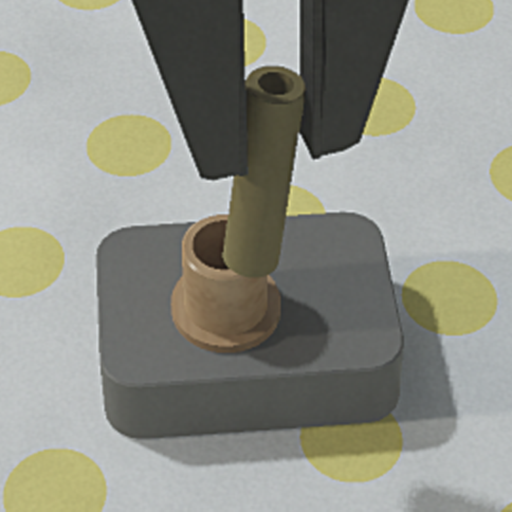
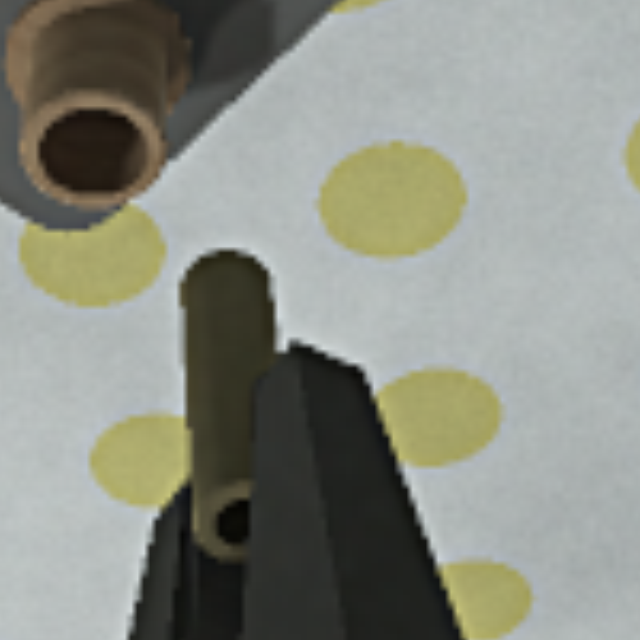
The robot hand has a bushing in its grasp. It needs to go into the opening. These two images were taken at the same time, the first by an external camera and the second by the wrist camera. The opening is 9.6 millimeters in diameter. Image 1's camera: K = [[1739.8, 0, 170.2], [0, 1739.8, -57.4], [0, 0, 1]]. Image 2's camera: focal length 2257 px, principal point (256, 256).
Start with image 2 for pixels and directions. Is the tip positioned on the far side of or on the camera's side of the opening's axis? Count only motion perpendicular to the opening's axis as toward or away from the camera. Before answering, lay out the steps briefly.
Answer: Image 2: tip at (226, 288), opening at (94, 152)
Image 1: tip at (251, 257), opening at (224, 244)
Let g be the gap along the axis, d the offset away from image 2's camera, and s the offset to the right in image 2
s ≈ 11.3 mm
In image 2 it looks 11.0 mm out along the axis: 0.6 g + 0.8 d - 0.04 s = 11.0
In image 1 it looks -1.8 mm out along the axis: 0.65 g - 0.52 d - 0.55 s = -1.8
Solving: g = 11.4 mm, d = 5.8 mm
Answer: Far side
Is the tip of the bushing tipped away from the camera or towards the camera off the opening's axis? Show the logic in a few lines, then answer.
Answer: If it were straight, the bushing would be seen about 41° from end-on
It's seen about 33° from end-on
Its back end leans 41 - 33 = 8° towards the camera, so its tip points away from the camera
Answer: Away
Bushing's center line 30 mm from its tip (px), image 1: (275, 90)
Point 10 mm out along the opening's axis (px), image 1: (223, 198)
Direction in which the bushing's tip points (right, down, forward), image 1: [-0.08, 0.82, 0.57]
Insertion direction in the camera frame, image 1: [0.03, 0.77, 0.63]
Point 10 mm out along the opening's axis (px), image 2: (91, 226)
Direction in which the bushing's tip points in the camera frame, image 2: [-0.06, -0.53, 0.84]
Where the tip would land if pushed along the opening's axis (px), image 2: (223, 205)
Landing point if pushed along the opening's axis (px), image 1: (251, 309)
